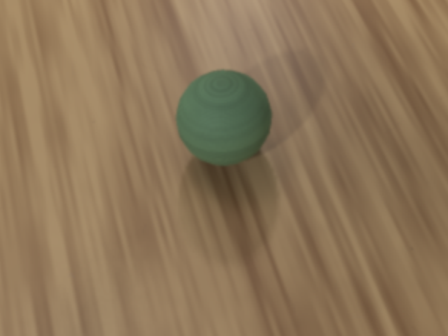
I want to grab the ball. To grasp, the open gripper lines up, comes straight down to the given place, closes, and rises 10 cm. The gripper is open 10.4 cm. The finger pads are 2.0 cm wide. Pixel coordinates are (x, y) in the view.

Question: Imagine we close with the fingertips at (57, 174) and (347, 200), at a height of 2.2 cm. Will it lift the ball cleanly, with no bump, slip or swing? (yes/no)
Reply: no
